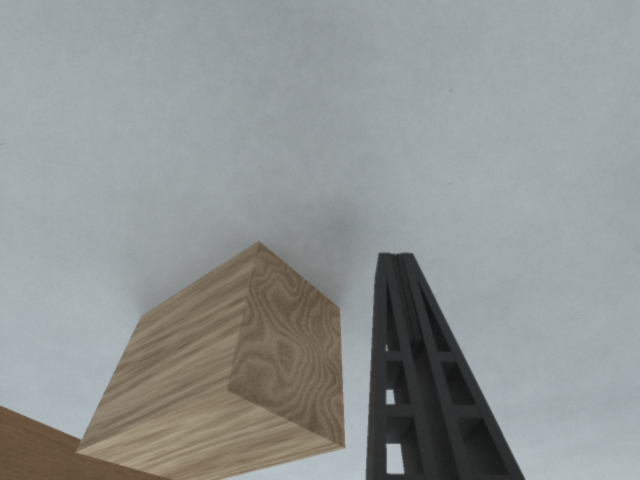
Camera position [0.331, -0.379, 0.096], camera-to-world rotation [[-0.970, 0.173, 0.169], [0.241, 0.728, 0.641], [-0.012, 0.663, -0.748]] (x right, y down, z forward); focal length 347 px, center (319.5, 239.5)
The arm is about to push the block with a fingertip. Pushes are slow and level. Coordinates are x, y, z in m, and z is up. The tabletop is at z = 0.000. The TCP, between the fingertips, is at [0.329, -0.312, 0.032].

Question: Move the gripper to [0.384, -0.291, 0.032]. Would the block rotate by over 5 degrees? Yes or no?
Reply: Yes

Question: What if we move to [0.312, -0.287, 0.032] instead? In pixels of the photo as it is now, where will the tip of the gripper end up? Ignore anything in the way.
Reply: [457, 312]

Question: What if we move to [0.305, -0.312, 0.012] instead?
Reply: [464, 204]

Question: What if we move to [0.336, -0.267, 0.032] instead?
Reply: [386, 356]
